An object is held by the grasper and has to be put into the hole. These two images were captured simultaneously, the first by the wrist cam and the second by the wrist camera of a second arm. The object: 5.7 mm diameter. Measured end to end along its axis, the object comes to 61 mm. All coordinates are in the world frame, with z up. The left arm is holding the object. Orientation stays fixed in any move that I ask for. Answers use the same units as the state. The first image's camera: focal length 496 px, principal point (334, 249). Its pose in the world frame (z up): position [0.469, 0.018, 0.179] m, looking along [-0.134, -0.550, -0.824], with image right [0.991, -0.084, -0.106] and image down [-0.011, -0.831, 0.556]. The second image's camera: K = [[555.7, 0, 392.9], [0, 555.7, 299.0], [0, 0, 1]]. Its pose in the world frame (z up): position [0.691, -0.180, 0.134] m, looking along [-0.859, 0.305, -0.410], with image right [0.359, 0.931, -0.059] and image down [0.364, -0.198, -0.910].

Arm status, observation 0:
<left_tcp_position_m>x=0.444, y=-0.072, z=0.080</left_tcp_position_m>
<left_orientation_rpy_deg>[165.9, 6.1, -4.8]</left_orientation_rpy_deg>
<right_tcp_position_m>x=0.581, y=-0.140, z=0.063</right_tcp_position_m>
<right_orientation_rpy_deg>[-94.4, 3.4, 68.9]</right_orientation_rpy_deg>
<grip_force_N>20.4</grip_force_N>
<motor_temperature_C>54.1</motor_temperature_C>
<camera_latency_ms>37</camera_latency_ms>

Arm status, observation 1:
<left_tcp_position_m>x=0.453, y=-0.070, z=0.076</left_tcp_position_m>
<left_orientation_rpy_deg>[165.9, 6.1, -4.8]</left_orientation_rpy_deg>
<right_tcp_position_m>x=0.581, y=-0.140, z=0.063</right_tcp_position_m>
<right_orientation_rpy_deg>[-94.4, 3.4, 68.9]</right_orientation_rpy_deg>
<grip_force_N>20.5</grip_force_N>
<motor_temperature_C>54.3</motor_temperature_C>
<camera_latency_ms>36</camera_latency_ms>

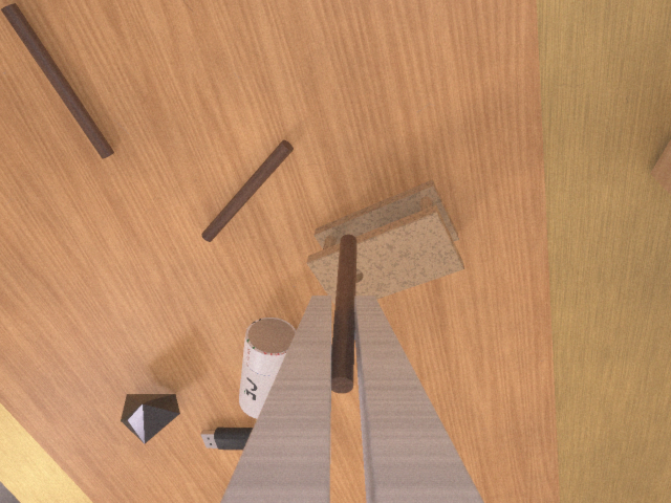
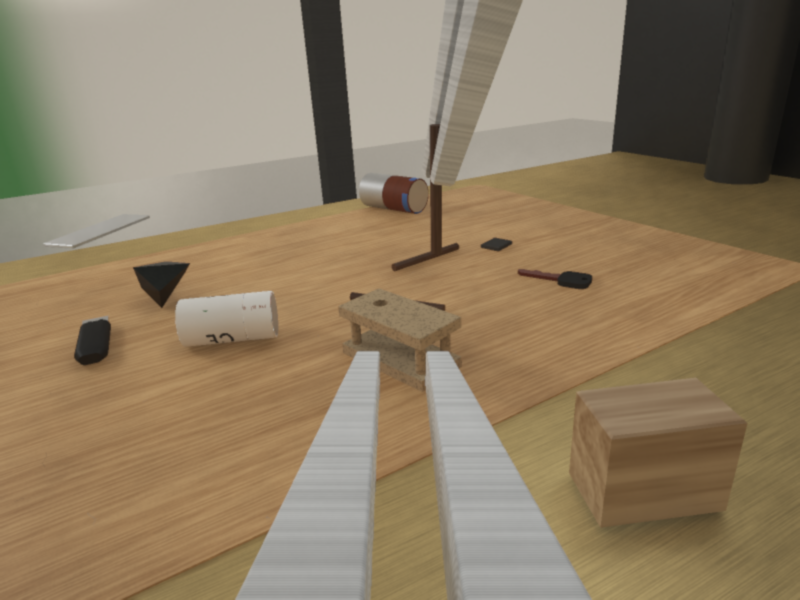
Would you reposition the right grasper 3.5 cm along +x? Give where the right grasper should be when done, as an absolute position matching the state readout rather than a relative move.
x=0.616, y=-0.140, z=0.063
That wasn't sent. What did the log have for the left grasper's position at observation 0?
x=0.444, y=-0.072, z=0.080
